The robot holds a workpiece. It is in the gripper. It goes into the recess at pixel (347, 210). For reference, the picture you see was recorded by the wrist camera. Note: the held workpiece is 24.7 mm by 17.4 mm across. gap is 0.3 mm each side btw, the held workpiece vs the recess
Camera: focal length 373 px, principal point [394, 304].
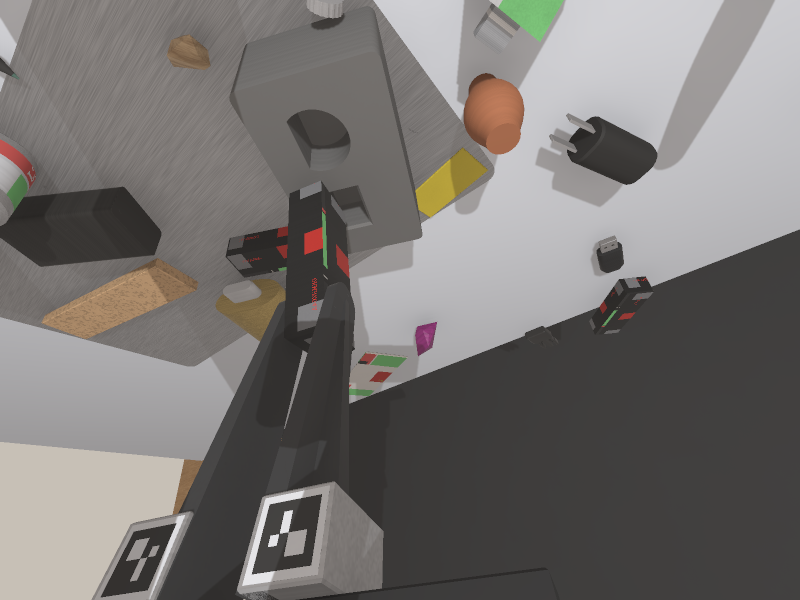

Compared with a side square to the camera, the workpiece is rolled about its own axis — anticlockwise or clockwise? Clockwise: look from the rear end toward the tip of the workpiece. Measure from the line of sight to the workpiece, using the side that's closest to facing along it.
Anticlockwise
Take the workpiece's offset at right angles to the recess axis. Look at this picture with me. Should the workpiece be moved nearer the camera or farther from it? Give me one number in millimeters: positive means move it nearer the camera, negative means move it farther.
-6 mm
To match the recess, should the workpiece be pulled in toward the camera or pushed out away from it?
Pushed out
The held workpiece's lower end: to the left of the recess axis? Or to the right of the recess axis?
Left
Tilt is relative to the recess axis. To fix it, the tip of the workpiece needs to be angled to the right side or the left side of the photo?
It needs to be angled to the right side.
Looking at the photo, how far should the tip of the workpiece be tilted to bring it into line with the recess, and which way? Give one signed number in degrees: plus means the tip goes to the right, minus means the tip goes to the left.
3°
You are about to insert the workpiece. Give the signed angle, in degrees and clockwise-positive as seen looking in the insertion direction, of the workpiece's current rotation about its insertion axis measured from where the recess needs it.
-8°
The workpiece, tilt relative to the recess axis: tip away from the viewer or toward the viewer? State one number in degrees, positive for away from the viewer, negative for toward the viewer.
-1
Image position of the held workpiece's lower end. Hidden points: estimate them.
[318, 203]
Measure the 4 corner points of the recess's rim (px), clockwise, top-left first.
[322, 196], [356, 187], [370, 223], [339, 230]
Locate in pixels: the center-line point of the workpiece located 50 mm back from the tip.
[320, 283]
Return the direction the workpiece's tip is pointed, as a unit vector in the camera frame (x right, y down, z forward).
[-0.12, -0.84, 0.53]
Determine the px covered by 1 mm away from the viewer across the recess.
1.4
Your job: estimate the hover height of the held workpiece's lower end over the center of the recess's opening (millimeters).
2 mm
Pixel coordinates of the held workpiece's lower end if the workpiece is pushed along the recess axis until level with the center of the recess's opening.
[318, 199]
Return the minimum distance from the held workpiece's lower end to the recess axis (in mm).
16 mm
